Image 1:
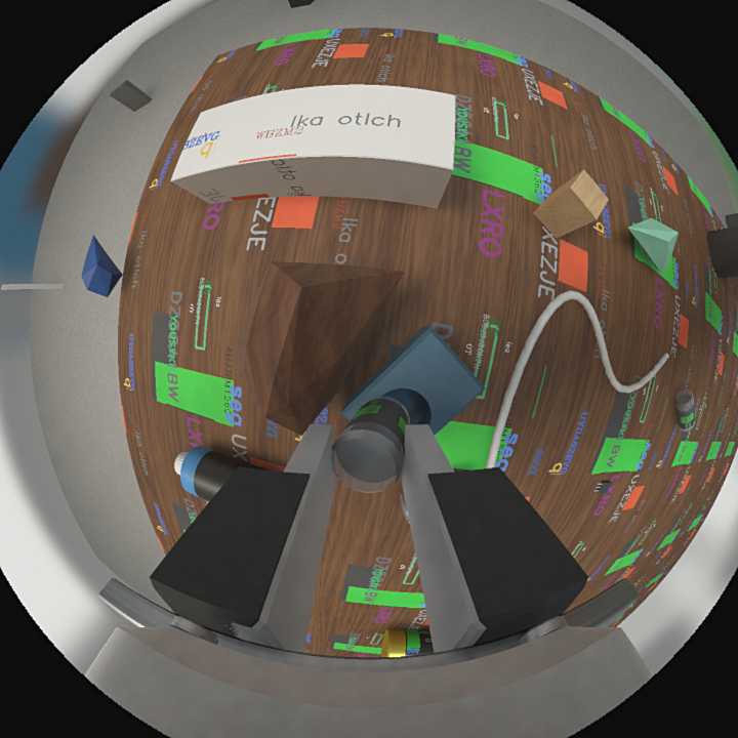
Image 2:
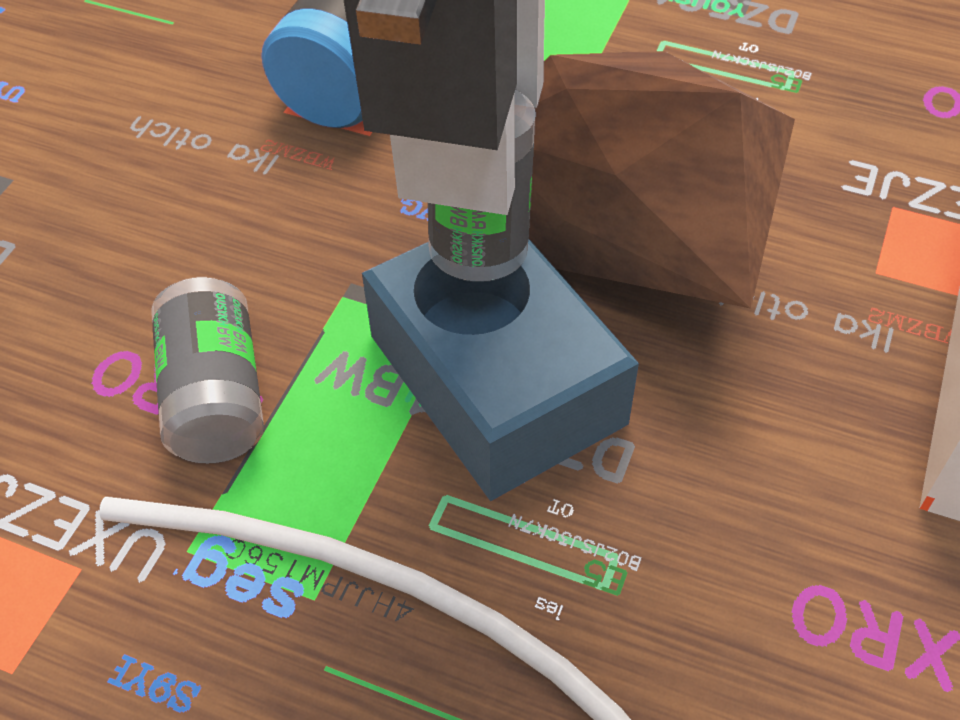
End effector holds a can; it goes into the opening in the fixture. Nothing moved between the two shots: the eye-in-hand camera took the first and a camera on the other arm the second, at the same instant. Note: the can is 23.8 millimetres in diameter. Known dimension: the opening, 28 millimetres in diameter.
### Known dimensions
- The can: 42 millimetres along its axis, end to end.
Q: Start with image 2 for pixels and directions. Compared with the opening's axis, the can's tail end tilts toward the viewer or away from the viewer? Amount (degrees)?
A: Away, 7°
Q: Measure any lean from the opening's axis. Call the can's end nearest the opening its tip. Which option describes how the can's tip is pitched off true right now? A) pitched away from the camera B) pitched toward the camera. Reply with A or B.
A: B
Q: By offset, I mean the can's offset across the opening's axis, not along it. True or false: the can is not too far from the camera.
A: False
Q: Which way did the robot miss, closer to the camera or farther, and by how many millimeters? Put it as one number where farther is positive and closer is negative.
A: +8 mm
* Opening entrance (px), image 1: (402, 416)
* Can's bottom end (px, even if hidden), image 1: (384, 419)
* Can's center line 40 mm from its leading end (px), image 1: (365, 463)
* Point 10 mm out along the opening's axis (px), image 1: (403, 424)
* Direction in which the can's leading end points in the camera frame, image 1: [0.20, -0.17, 0.96]
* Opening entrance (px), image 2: (471, 288)
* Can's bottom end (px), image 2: (478, 254)
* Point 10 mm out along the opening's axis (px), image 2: (471, 261)
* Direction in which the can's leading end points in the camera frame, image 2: [-0.01, 0.70, 0.72]
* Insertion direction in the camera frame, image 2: [0.01, 0.60, 0.80]
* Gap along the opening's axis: 3 mm
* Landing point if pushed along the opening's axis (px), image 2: (478, 262)
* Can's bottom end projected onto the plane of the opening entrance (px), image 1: (384, 417)
